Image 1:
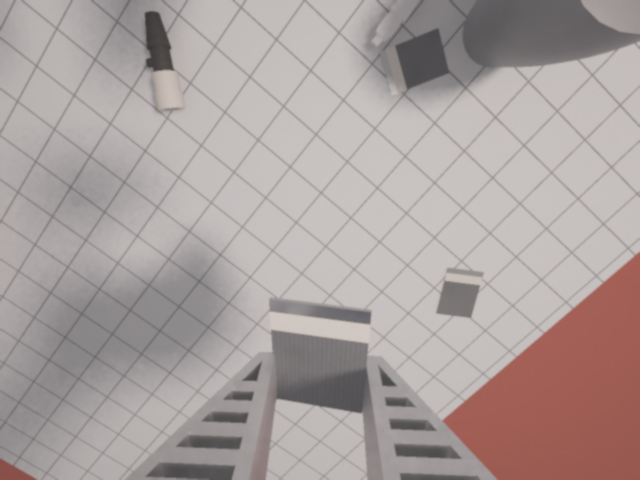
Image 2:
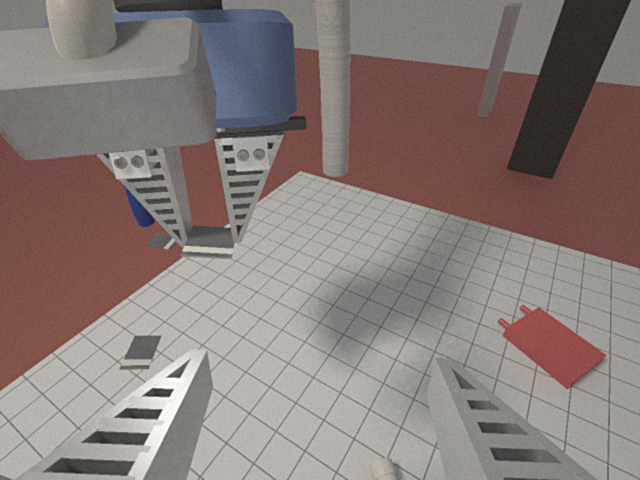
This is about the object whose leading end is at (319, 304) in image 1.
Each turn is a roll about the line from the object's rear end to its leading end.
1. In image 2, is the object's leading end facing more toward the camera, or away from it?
toward
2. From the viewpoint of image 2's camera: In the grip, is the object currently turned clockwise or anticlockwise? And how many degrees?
9 degrees clockwise
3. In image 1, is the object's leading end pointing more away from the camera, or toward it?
toward
